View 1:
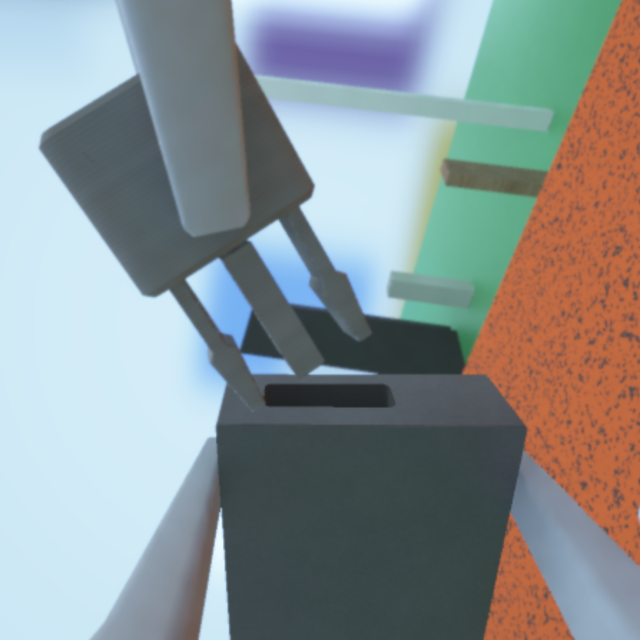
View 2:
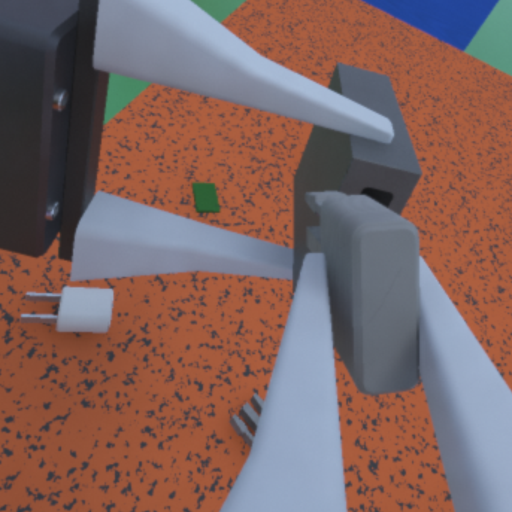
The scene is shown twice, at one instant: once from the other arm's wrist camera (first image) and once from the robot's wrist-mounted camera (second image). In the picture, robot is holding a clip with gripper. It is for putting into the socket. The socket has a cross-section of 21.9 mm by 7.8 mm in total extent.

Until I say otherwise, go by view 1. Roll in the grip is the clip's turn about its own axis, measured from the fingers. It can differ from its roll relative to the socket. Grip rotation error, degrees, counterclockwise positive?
+2.2°

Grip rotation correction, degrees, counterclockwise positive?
-2.2°

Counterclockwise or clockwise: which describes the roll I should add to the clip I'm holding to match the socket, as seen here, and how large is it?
Clockwise, 15.4°.

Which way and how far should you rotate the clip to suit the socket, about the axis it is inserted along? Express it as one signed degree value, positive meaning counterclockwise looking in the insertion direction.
-15.4°

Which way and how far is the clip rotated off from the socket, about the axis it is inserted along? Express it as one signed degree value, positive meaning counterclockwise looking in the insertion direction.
+15.4°

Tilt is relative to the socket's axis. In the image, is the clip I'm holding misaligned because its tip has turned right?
Yes

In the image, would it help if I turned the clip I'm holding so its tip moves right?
No

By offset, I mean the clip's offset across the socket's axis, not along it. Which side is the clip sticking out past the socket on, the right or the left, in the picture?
left

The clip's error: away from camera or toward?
Toward the camera.

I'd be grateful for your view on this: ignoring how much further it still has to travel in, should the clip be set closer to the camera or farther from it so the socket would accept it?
farther

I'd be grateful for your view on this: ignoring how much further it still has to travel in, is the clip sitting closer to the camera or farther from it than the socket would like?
closer
